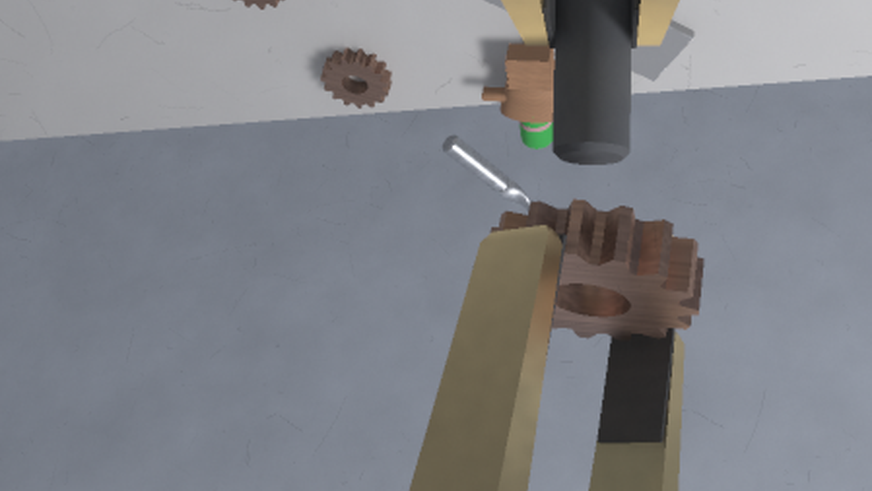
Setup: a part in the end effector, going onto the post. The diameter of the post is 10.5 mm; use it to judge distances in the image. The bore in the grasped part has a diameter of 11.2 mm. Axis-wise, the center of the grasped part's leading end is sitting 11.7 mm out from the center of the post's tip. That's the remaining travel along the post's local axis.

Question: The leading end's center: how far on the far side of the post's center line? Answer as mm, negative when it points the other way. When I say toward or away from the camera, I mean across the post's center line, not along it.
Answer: 5

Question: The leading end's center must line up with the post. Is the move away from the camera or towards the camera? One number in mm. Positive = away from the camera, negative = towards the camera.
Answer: -5

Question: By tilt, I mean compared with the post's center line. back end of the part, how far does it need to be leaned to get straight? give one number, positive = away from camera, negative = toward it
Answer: +16°

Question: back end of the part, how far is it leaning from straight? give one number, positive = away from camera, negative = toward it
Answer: -16°

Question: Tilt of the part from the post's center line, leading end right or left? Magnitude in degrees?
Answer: Right, 7°

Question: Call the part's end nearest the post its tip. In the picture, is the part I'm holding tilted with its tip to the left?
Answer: No

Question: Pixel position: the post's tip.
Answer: [591, 158]

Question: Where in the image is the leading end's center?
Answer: [596, 249]

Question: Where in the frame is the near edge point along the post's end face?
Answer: [591, 150]

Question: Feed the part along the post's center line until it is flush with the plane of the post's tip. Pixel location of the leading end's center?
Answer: [597, 165]

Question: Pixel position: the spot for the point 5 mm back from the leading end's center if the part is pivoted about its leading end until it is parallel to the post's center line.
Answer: [596, 286]
